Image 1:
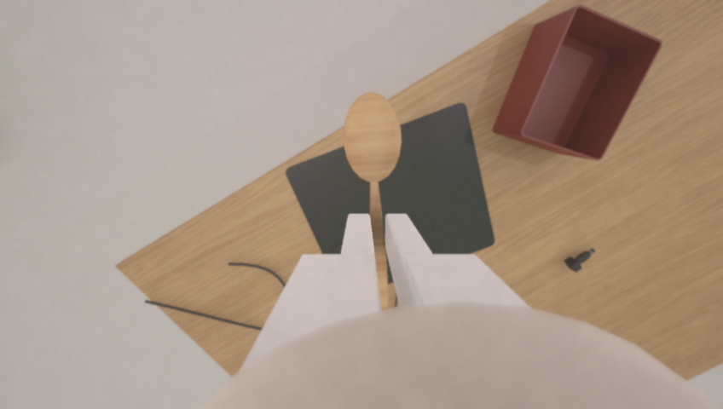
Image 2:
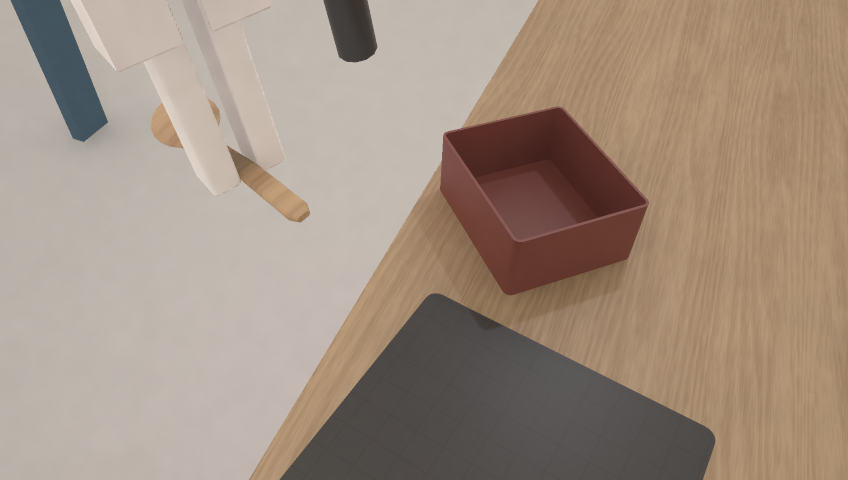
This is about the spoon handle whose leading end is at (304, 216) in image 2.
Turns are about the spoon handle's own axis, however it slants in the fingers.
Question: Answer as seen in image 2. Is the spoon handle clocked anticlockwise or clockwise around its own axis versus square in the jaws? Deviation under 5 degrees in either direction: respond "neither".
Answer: Anticlockwise
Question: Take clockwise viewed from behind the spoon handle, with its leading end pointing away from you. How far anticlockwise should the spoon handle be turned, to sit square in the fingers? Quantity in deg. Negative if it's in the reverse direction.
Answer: 10
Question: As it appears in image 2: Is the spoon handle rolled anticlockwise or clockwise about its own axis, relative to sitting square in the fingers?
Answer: Anticlockwise
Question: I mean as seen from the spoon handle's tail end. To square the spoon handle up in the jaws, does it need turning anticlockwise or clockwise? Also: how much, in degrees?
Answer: Anticlockwise, 10 degrees
